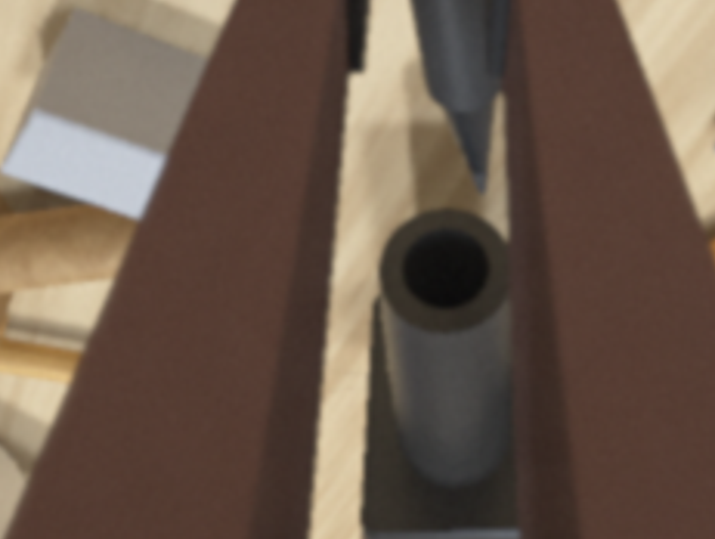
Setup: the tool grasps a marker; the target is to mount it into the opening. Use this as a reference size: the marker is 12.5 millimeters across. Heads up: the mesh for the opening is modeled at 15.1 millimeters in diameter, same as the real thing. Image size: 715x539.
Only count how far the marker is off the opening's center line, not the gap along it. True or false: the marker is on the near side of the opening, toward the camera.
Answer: False

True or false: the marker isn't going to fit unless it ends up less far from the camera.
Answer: True

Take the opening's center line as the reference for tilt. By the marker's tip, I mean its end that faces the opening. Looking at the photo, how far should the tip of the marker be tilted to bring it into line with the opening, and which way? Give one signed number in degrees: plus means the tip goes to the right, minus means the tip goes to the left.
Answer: -5°

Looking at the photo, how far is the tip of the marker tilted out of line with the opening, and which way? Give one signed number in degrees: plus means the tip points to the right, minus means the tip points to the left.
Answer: 5°

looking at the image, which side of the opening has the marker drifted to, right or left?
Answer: right

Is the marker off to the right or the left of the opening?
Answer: It's off to the right.

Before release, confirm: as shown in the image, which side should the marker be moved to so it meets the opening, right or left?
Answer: Left
